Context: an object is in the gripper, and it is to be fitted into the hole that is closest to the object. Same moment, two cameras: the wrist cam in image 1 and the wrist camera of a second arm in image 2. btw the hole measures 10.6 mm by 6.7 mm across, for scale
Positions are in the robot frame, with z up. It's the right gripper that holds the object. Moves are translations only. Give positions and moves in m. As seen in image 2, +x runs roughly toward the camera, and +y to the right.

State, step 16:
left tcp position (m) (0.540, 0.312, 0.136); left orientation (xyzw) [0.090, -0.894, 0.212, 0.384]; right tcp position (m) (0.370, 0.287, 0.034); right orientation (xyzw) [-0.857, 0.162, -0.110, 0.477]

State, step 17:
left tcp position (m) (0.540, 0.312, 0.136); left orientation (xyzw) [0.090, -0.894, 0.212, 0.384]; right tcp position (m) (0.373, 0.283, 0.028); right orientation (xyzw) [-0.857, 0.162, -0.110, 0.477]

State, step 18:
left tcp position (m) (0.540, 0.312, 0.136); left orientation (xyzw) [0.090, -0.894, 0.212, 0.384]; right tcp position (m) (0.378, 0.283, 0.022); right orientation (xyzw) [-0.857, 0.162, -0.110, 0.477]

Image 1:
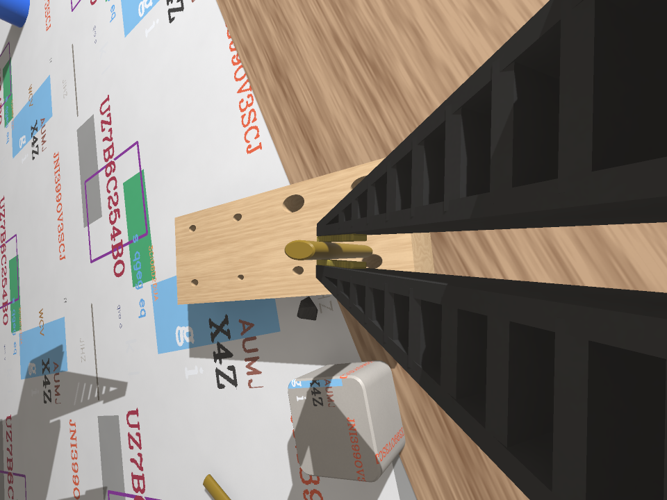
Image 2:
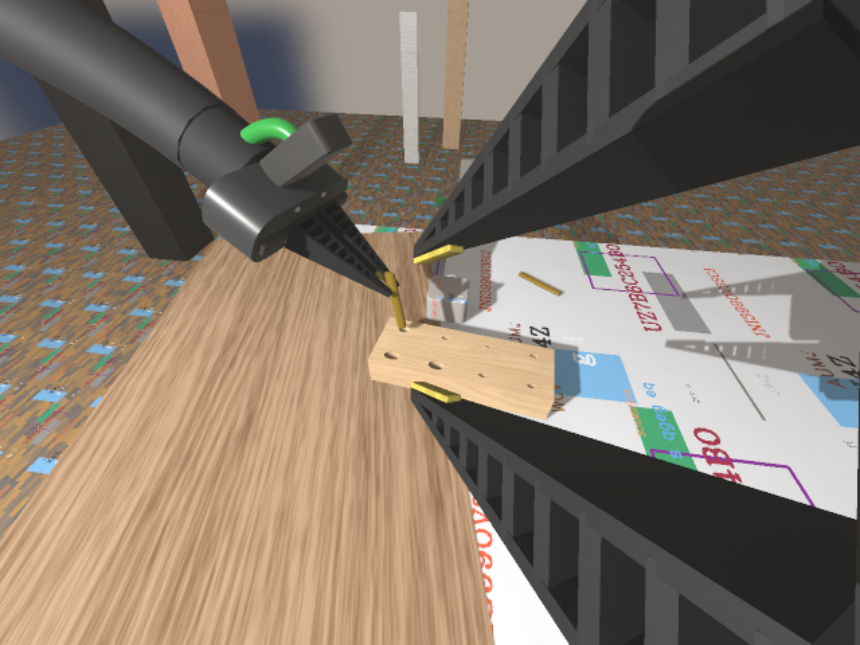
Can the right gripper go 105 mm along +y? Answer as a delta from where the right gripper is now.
(0.000, 0.105, 0.000)
